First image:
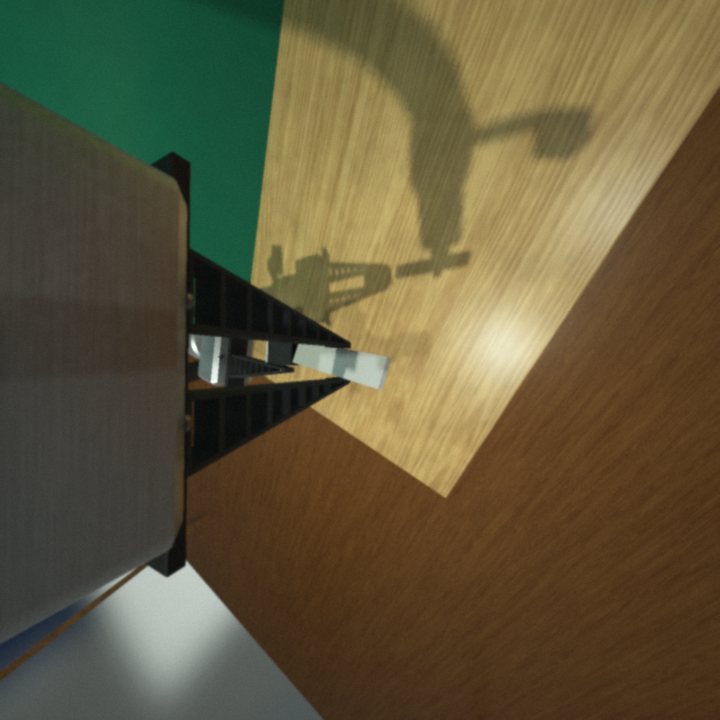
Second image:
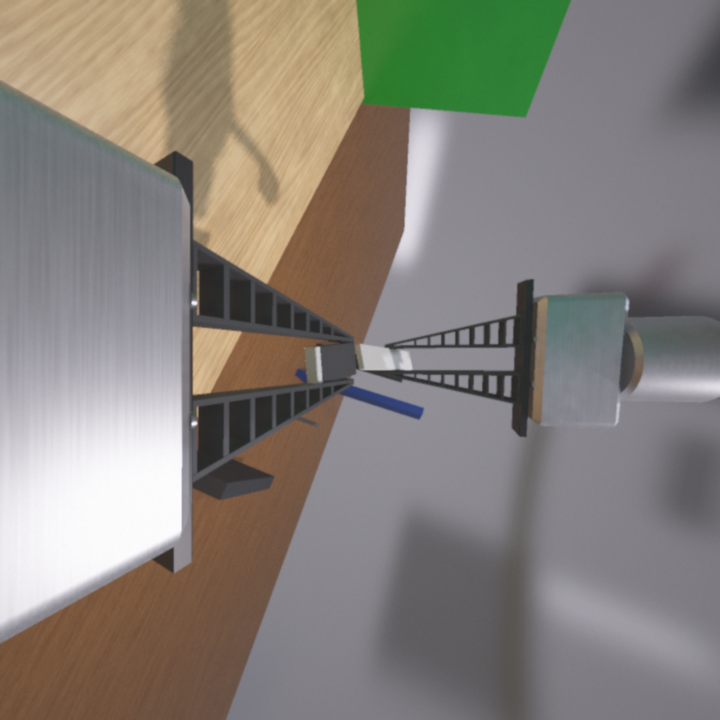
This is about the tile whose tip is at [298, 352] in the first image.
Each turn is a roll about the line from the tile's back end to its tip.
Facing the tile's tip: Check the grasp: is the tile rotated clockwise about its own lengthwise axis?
no

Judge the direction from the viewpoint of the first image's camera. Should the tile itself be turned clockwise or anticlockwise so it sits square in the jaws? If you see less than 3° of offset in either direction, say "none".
anticlockwise

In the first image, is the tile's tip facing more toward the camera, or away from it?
away

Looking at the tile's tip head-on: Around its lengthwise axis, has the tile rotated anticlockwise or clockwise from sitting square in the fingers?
anticlockwise

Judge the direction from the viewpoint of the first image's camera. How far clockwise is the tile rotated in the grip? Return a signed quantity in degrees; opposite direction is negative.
+15
